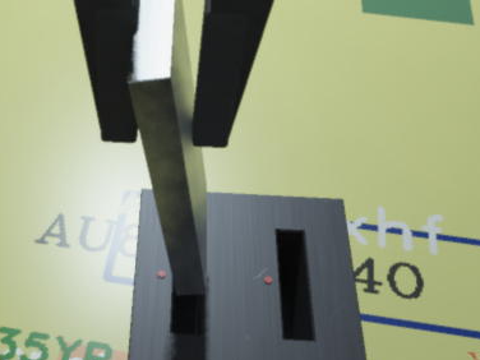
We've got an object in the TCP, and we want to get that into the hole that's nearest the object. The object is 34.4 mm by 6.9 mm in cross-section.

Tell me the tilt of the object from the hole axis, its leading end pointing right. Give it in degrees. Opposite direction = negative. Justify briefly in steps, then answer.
Leading end at [192, 238]
50 mm back along its center line: [162, 60]
If it were straight, that would be at [214, 63]
The difference has a component of 53.2 px left
At about 5.51 px/mm, that's 53.2 / 5.51 = 9.7 mm
Its top leans asin(9.7 / 50) = 11° that way, so its leading end points right
Final answer: 11
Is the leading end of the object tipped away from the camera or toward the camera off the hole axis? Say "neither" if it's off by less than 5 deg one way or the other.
neither
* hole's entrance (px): [187, 276]
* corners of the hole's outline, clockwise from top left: [176, 224], [202, 226], [201, 333], [171, 331]
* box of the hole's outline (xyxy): [171, 224, 202, 333]
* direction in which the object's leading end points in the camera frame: [0.18, 0.56, 0.81]
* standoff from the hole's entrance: 16.1 mm
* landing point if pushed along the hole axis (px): [187, 276]
